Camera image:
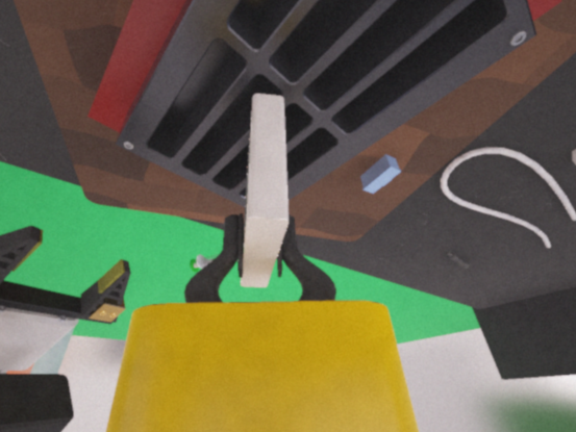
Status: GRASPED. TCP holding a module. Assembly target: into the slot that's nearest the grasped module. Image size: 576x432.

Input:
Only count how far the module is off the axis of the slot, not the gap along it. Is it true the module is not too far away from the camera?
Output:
Yes
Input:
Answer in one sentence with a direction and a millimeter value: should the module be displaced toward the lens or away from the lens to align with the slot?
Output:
It should be displaced 3.0 mm away from the lens.
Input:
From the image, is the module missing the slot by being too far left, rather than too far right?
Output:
No
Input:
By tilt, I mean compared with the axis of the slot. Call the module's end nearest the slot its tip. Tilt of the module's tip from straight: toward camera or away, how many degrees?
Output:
Toward, 2°
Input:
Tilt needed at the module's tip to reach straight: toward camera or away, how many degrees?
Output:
Away, 2°
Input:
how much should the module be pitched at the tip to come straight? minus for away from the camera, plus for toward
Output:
-2°
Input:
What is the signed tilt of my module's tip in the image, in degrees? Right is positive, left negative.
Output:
2°
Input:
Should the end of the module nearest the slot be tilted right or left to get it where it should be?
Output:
left
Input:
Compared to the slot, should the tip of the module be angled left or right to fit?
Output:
Left.
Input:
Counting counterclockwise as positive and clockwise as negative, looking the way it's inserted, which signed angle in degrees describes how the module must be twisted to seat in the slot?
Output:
-36°
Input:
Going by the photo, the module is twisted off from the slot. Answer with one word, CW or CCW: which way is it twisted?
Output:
CCW
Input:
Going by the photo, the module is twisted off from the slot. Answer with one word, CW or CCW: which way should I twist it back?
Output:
CW
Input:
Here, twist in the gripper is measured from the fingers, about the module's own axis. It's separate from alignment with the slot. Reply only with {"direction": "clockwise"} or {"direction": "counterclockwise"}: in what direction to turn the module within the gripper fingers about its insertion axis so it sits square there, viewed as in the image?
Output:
{"direction": "counterclockwise"}
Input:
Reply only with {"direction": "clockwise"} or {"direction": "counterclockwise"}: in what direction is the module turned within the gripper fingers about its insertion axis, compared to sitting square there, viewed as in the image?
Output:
{"direction": "clockwise"}
